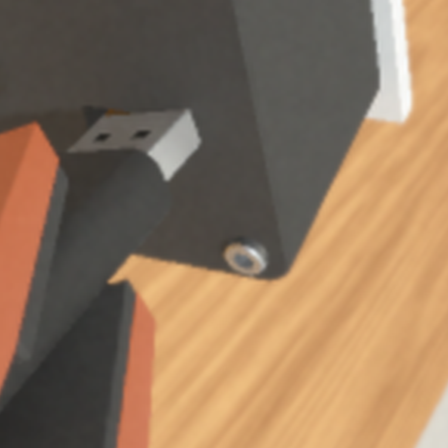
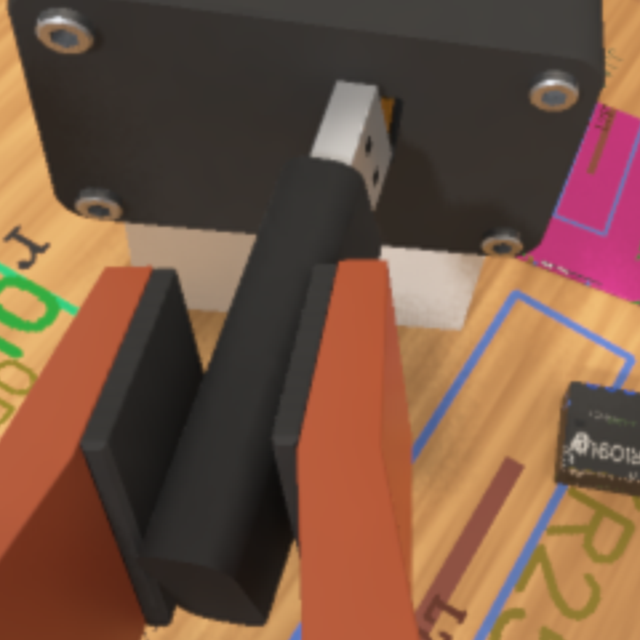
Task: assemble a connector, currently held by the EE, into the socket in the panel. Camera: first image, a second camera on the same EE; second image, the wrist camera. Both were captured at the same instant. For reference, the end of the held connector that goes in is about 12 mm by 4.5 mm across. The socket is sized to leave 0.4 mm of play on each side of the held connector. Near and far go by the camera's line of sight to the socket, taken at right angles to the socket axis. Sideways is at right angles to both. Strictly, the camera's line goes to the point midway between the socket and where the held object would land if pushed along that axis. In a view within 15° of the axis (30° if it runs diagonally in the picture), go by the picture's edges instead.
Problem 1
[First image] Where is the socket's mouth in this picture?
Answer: [133, 129]
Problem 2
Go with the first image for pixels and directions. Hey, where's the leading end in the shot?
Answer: [151, 129]
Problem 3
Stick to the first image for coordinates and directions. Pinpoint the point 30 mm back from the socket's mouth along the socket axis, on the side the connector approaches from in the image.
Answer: [2, 321]
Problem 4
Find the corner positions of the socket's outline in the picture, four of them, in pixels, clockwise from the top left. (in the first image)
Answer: [80, 104], [177, 119], [186, 153], [91, 138]
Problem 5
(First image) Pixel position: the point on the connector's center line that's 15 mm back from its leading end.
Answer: [86, 197]
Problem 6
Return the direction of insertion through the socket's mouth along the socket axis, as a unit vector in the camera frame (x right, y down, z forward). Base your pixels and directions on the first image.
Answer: [0.34, -0.67, 0.66]
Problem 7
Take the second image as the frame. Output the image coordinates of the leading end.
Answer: [365, 118]
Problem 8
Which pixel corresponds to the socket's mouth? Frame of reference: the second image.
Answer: [374, 130]
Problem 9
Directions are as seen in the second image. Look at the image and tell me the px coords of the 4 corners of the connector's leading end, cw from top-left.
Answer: [336, 79], [377, 84], [392, 154], [354, 149]
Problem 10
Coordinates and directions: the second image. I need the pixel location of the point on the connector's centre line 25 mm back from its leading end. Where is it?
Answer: [299, 312]
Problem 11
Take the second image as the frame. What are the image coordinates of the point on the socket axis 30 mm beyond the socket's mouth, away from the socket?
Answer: [358, 373]
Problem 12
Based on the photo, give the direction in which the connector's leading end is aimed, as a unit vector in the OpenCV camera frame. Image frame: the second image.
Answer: [0.16, -0.83, 0.53]
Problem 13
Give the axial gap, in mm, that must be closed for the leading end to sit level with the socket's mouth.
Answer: 0.8 mm
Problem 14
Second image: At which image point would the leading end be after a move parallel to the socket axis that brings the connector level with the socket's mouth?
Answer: [366, 112]
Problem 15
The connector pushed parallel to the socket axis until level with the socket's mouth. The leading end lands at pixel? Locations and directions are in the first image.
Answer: [154, 124]
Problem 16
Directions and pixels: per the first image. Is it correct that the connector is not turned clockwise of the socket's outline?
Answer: Yes
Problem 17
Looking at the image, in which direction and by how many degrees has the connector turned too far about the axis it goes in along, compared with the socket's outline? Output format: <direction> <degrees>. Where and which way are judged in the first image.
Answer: counterclockwise 13
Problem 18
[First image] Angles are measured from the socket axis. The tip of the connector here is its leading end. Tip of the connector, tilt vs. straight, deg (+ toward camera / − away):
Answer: -9°
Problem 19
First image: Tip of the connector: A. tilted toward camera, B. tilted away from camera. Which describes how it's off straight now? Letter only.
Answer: B
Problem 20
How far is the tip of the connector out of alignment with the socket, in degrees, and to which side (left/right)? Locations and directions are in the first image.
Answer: 7 degrees, right
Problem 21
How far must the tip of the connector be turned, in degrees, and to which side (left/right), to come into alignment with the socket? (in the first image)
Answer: 7 degrees, left
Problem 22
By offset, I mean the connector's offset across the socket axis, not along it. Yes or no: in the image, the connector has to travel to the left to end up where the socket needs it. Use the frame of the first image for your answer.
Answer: Yes
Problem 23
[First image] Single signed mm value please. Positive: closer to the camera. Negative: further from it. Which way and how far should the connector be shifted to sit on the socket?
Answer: -2.9
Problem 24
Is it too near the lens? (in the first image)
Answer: Yes
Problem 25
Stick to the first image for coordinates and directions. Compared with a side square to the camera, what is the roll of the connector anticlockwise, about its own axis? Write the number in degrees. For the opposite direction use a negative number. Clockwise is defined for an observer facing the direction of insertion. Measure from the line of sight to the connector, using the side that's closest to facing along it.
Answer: -33
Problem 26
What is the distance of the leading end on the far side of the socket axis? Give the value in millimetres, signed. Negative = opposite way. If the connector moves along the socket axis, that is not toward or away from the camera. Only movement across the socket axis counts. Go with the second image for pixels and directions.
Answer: -3.2
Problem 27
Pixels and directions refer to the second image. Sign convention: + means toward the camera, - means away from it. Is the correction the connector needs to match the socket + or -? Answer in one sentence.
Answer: The correction is -.
